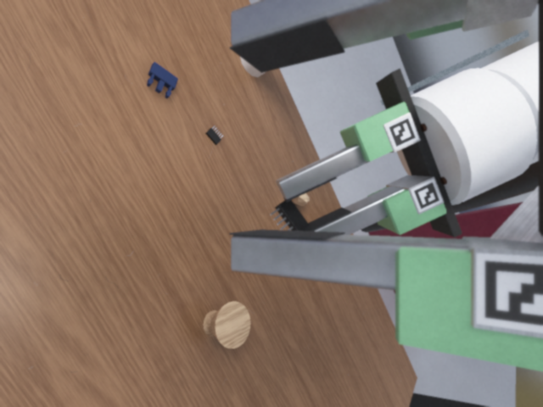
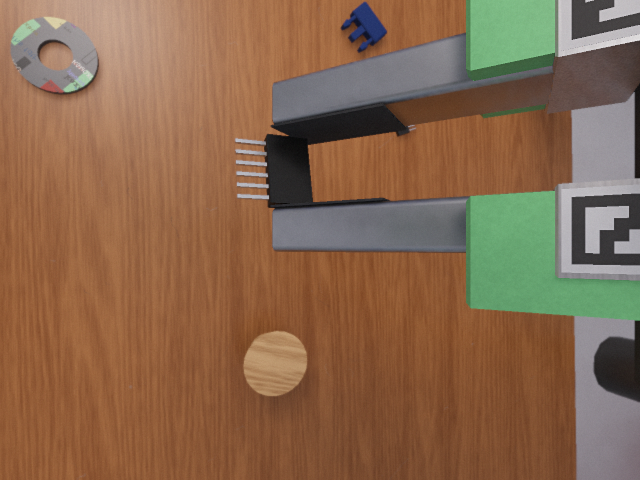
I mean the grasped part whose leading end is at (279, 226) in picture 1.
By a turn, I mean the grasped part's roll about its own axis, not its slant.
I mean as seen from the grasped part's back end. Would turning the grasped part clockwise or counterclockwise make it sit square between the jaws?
counterclockwise
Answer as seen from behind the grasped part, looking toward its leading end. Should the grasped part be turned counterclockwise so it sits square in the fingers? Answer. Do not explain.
yes
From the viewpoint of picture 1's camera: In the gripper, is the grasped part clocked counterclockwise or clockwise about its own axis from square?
counterclockwise
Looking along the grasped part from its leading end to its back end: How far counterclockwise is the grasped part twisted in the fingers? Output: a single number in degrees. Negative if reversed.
14
